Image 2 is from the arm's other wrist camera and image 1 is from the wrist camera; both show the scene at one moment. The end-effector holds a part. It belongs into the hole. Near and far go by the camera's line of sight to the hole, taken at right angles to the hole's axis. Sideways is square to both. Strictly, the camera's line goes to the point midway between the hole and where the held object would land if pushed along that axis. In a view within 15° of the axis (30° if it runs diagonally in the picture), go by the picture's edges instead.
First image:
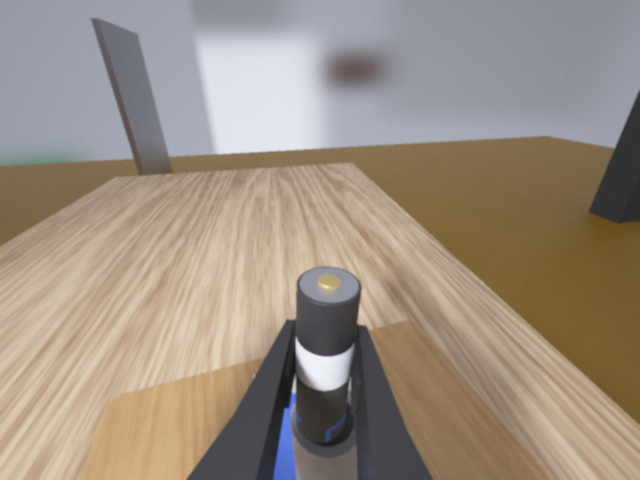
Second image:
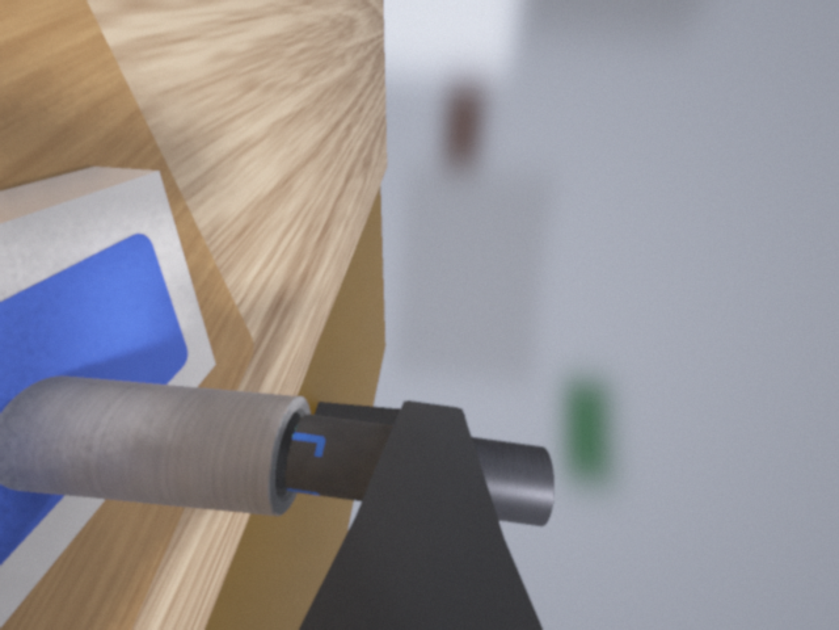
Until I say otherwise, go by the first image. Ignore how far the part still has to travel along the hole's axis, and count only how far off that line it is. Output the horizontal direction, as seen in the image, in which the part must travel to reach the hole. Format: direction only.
right

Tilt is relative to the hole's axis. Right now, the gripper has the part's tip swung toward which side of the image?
Left

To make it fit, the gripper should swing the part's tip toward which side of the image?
Right

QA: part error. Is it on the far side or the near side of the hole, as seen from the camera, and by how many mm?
Near side, 1.7 mm
